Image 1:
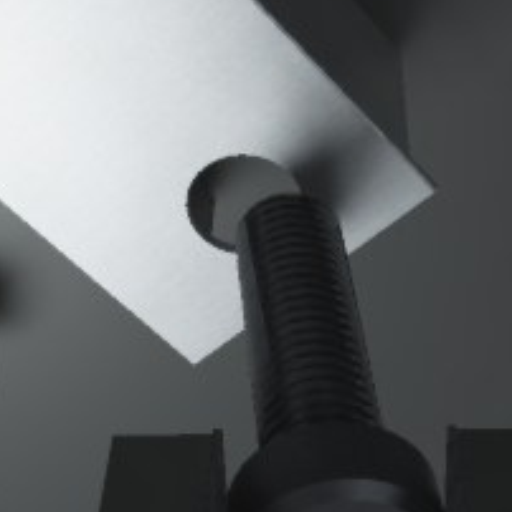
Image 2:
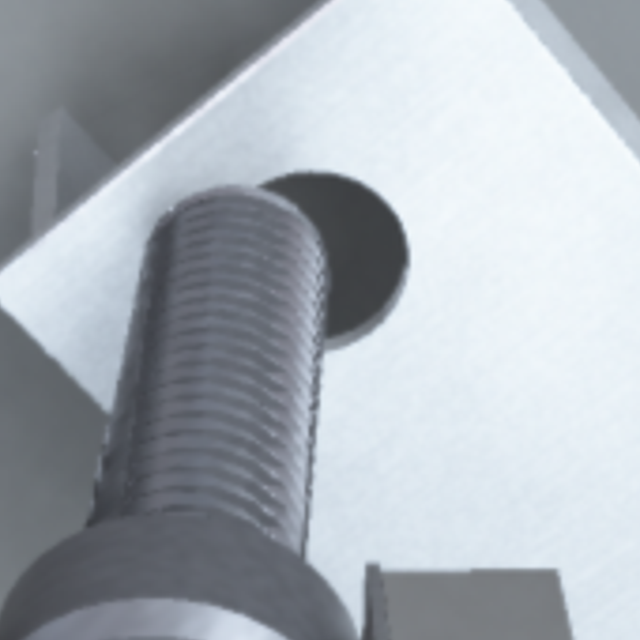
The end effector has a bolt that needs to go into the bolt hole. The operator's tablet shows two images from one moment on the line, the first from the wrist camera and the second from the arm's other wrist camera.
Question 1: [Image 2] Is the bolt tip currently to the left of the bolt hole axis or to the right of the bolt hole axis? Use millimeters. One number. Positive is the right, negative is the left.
-6.2
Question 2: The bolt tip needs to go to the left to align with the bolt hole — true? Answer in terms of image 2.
no
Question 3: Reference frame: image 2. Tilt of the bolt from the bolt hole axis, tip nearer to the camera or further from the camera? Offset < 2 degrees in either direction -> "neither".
neither
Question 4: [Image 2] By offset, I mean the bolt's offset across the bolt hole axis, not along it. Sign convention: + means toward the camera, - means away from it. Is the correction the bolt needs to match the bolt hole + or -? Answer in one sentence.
The correction is -.
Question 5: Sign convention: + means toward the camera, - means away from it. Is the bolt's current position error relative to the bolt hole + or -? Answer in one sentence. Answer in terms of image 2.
The error is +.
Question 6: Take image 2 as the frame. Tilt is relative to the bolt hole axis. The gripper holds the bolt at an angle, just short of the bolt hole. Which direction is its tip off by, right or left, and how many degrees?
Right, 6 degrees
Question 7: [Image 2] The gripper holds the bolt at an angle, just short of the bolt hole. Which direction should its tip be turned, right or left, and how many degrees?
Left, 6 degrees
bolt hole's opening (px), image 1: (244, 205)
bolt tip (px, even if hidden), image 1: (288, 237)
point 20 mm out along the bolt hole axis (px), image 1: (238, 283)
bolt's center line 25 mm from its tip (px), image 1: (304, 334)
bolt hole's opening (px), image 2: (309, 264)
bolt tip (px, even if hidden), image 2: (236, 266)
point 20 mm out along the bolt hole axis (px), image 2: (325, 369)
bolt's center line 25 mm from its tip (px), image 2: (215, 412)
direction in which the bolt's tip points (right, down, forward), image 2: [0.10, -0.56, 0.82]
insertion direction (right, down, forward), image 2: [0.00, -0.54, 0.84]
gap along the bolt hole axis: 5.1 mm
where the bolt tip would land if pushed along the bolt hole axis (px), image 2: (234, 241)
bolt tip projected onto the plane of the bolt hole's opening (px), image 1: (288, 218)
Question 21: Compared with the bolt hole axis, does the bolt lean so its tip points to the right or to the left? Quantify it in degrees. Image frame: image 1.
left, 6 degrees
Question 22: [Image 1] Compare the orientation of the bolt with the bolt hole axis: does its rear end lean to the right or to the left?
right
